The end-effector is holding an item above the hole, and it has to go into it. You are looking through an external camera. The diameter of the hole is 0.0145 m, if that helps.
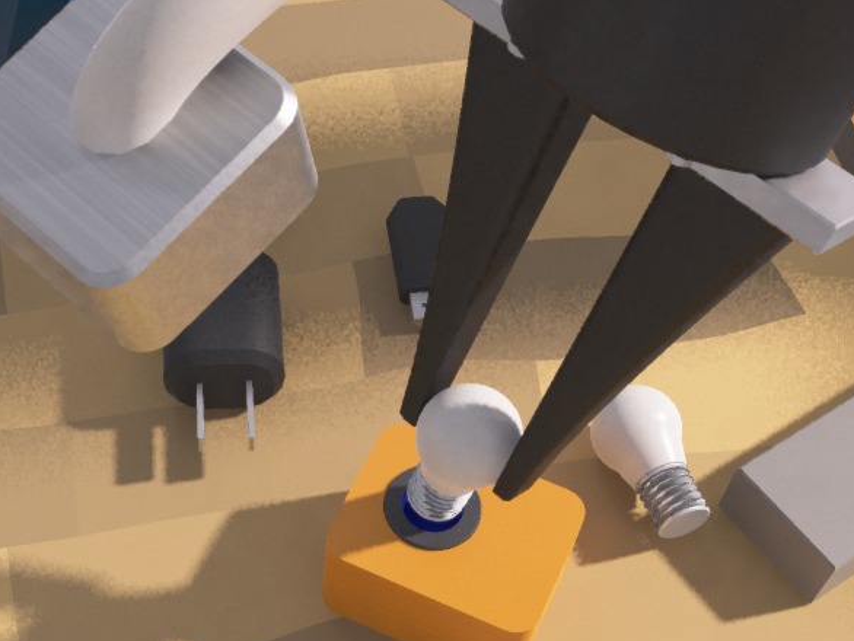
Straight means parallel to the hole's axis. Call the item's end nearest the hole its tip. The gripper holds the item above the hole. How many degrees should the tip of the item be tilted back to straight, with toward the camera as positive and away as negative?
+3°

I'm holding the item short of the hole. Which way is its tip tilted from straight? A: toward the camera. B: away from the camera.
B

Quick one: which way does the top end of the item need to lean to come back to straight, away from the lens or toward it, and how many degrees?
Away from the lens, 3°

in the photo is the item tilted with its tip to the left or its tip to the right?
left

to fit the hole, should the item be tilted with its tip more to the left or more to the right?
right

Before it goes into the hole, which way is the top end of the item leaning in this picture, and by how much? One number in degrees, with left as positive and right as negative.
-9°
